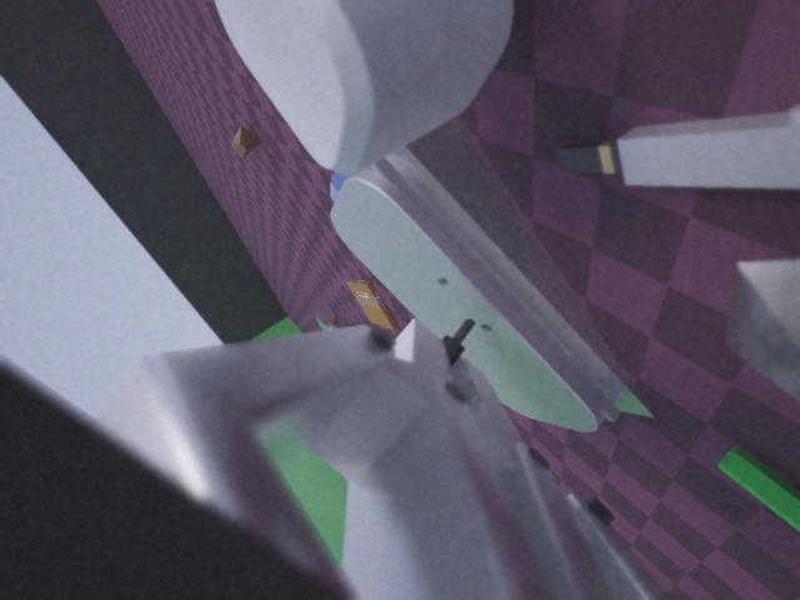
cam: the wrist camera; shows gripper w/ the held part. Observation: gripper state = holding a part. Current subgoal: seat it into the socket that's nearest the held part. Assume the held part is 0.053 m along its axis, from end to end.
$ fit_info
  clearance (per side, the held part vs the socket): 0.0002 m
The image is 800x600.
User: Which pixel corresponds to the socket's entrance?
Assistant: (486, 327)
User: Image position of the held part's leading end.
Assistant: (471, 320)
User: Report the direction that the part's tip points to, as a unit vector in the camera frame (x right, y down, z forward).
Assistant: [0.61, -0.78, 0.18]
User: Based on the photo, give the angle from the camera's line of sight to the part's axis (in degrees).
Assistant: 78°
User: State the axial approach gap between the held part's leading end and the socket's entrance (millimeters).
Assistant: 3 mm
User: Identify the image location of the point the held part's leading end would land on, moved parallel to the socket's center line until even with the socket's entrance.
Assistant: (477, 313)
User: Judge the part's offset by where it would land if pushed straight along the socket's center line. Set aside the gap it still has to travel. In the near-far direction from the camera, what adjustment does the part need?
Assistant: Move it farther from the camera.
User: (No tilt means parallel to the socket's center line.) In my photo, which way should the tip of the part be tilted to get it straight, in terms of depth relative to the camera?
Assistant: Away from the camera
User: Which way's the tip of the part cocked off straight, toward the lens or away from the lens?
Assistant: Toward
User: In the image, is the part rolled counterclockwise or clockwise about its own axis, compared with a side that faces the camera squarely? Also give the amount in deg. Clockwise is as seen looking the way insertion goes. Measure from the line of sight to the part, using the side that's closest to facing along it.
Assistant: Can't tell exactly from this view: somewhere between 22° clockwise and 10° counterclockwise. A closer look or another angle would help.
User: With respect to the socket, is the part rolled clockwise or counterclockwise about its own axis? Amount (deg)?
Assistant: Unclear from this view: probably between 12° clockwise and 20° counterclockwise. A closer look or another angle would help.
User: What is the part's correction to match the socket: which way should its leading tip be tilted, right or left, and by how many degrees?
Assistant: Right, 4 degrees
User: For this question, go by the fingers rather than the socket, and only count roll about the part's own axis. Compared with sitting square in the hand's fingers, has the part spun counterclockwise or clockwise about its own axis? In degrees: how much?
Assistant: Hard to tell from this view: somewhere between 23° clockwise and 10° counterclockwise. A closer look or another angle would help.
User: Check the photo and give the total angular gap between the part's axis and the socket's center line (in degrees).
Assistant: 9°
